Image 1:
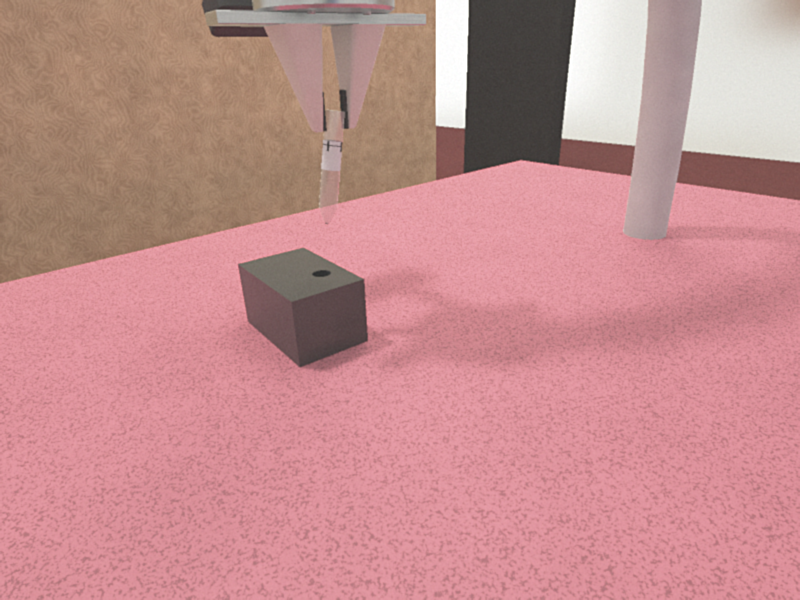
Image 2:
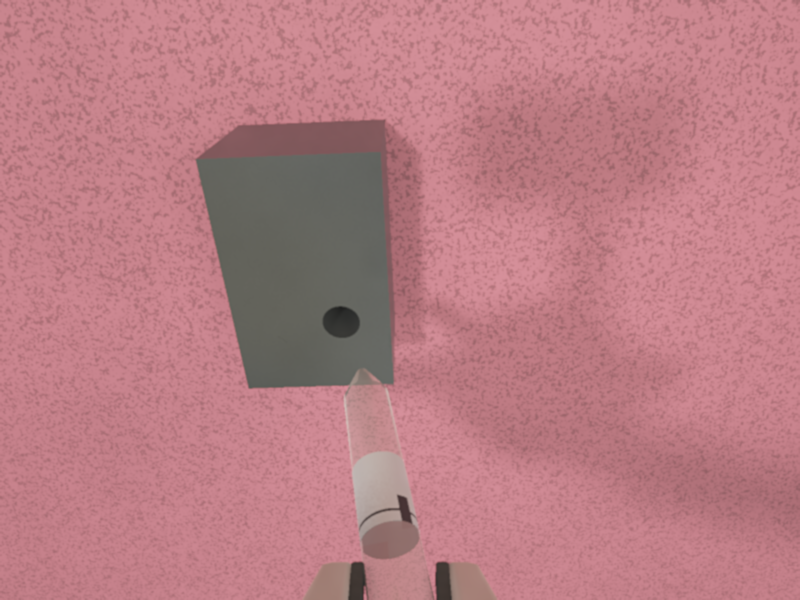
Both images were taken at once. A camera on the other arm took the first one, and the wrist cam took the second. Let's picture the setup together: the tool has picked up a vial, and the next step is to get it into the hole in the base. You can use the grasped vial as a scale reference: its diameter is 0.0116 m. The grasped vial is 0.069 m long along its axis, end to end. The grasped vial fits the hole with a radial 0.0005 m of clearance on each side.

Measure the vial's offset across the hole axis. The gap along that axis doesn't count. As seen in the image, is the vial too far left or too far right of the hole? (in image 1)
Too far right
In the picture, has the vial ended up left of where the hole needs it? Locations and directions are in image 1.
No
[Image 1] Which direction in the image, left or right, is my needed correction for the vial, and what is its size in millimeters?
Left, 6.6 mm
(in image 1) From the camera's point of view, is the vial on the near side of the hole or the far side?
The far side.
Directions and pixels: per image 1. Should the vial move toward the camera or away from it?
toward
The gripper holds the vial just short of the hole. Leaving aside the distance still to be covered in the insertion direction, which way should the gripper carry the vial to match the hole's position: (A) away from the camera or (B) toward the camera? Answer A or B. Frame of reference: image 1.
B
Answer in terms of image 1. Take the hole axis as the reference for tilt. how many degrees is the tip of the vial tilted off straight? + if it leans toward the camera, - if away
+3°
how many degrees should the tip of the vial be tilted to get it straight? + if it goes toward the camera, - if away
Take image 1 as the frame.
-3°
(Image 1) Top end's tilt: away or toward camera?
away
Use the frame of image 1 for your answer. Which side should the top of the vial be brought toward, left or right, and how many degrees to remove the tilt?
Left, 9°
